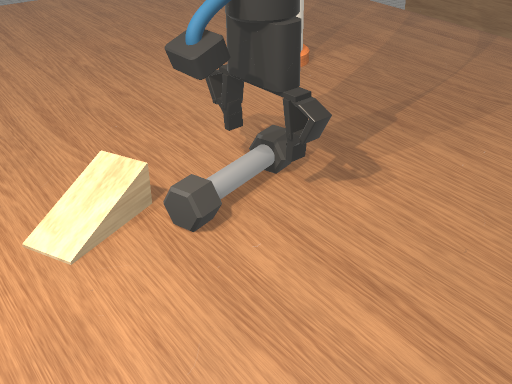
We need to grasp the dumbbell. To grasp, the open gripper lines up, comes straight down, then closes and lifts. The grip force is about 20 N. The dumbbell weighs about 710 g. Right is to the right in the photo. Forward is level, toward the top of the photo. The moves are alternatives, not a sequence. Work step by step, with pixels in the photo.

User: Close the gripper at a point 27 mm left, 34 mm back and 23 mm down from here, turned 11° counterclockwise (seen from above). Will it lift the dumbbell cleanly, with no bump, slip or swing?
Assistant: Open fingertips: (204, 165) and (272, 191)
Their height above the table: 14 mm
Way in: clear.
The fingers overlap it by 19 mm from their tips.
Width at the pads: 24 mm
Once gripped, the pads press on it head-on.
Weight: about 710 g
Center of mass: (236, 173), 4 mm horizontally from the middle of where it's gripped
The pads can hold that.
Answer: Yes

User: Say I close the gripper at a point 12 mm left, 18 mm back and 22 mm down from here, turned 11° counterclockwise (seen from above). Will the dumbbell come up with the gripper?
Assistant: Open fingertips: (219, 157) and (287, 182)
Their height above the table: 14 mm
Way in: clear.
The fingers overlap it by 18 mm from their tips.
Width at the pads: 24 mm
Once gripped, the pads press on it head-on.
Weight: about 710 g
Center of mass: (236, 173), 26 mm horizontally from the middle of where it's gripped
The pads can hold that.
Answer: Yes

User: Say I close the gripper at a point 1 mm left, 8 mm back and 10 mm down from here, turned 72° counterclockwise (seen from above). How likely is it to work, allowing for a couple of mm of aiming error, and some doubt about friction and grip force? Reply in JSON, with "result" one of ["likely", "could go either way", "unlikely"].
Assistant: Open fingertips: (222, 162) and (301, 146)
Their height above the table: 27 mm
Way in: clear.
The fingers overlap it by 14 mm from their tips.
They meet a corner or a slope.
That's too steep for friction to hold.
Answer: {"result": "unlikely"}

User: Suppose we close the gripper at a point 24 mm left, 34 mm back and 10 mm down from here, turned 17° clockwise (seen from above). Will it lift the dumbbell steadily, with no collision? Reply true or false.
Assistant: Open fingertips: (223, 148) and (257, 186)
Their height above the table: 26 mm
Way in: clear.
The fingers overlap it by 6 mm from their tips.
They meet a corner or a slope.
That's too steep for friction to hold.
Answer: false

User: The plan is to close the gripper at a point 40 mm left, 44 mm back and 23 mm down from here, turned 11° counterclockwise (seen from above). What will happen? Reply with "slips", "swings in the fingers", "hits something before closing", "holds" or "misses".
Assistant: Open fingertips: (191, 169) and (258, 196)
Their height above the table: 14 mm
Way in: clear.
The fingers overlap it by 19 mm from their tips.
Width at the pads: 24 mm
Once gripped, the pads press on it head-on.
Weight: about 710 g
Center of mass: (236, 173), 12 mm horizontally from the middle of where it's gripped
The pads can hold that.
Answer: holds
